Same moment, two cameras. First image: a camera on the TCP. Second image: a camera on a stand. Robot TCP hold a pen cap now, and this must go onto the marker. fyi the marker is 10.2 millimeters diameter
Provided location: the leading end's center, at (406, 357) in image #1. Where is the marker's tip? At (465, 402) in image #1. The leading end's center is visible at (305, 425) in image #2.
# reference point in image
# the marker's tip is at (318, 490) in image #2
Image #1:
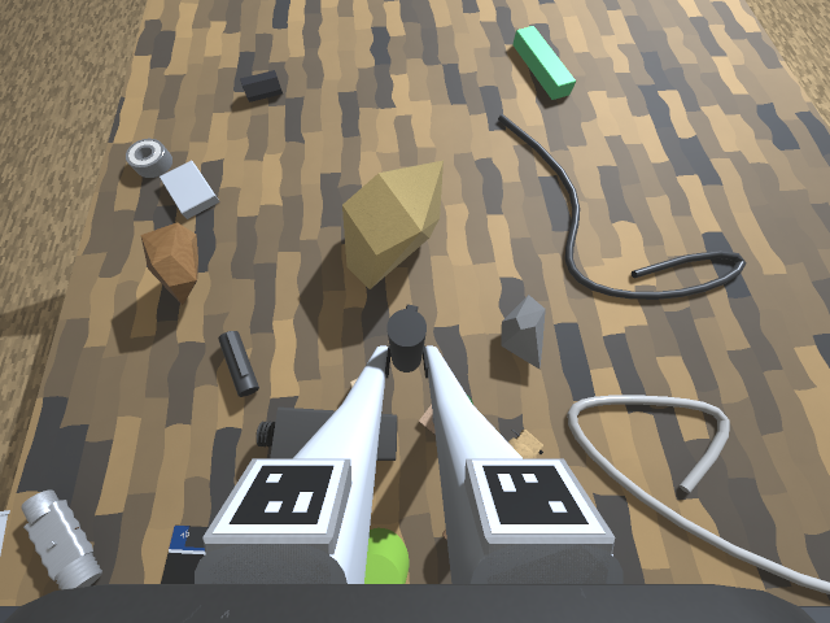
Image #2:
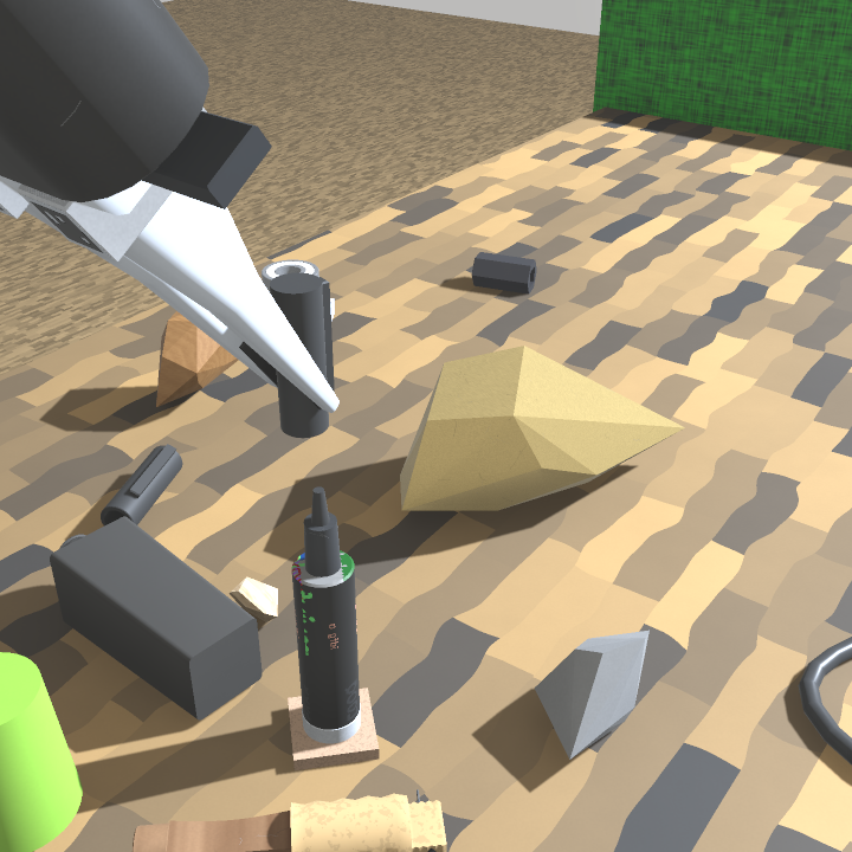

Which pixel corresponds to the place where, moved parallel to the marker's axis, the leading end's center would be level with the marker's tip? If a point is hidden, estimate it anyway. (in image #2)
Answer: (305, 426)
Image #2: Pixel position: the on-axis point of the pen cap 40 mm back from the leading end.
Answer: (297, 302)
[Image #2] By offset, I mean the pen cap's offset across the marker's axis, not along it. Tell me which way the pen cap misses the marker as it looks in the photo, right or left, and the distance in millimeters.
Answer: Left, 2.7 millimeters
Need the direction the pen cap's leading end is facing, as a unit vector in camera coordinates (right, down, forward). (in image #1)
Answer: [0.00, 0.36, 0.93]
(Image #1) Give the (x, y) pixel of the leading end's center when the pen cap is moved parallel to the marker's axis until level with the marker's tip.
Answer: (406, 357)
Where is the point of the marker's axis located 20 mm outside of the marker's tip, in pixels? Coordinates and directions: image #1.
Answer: (472, 396)
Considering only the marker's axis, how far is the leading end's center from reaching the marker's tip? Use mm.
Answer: 0.2 mm
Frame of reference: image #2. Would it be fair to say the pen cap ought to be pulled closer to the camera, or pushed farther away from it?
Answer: pulled
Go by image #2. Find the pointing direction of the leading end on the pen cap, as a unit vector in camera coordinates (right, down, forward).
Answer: [0.00, 0.85, 0.52]
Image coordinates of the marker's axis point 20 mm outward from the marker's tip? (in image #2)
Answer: (314, 426)
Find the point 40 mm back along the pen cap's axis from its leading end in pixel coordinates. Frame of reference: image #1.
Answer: (406, 332)
